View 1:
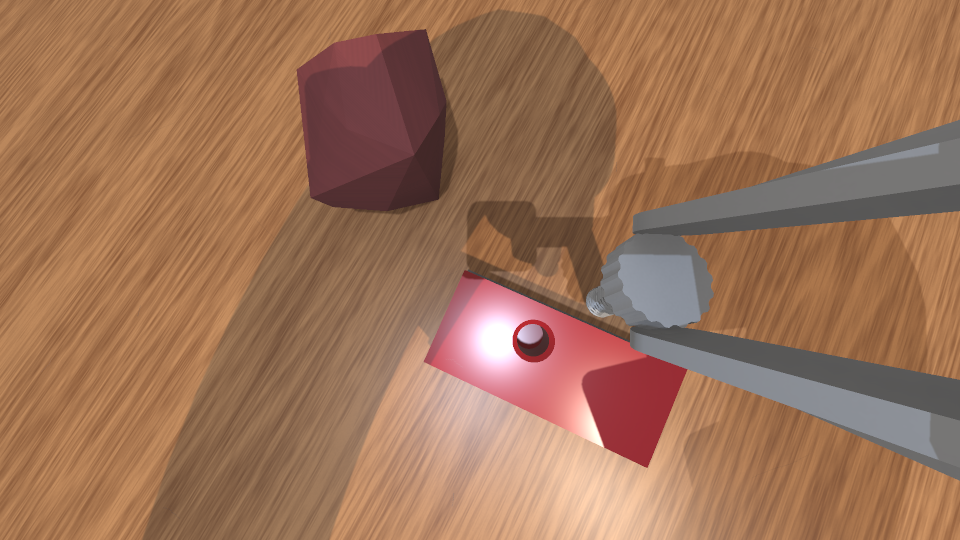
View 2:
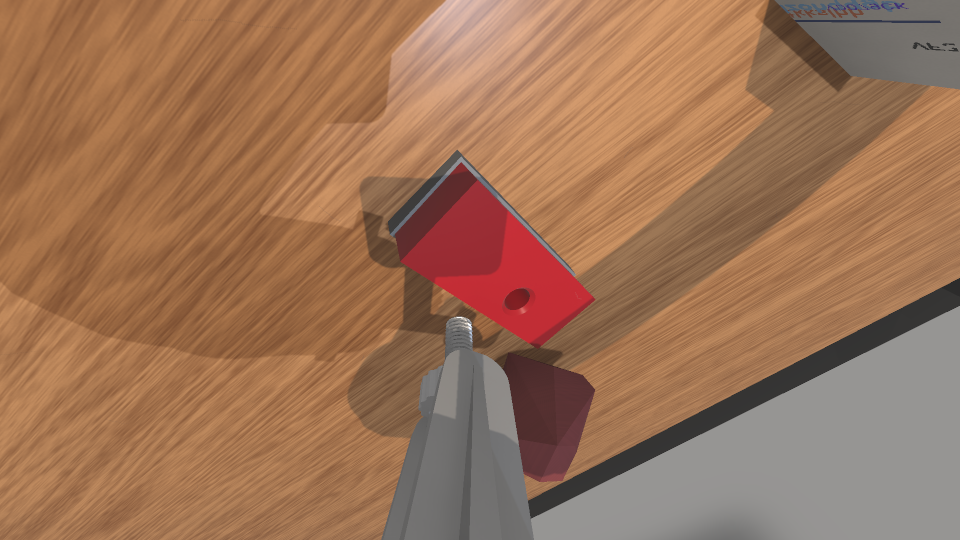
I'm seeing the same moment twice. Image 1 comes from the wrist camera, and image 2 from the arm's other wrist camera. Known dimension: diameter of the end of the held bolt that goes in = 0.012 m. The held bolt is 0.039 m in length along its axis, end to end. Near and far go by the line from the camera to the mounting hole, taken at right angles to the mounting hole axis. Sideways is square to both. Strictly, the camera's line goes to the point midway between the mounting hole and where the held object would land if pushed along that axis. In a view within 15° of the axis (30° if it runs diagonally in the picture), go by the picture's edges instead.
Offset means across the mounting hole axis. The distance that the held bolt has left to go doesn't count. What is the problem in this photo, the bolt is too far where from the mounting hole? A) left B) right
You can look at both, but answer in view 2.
A

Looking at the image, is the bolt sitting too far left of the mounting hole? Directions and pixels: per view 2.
Yes

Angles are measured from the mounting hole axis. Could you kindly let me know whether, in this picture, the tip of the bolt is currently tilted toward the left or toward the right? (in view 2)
The tip is tilted toward the right.
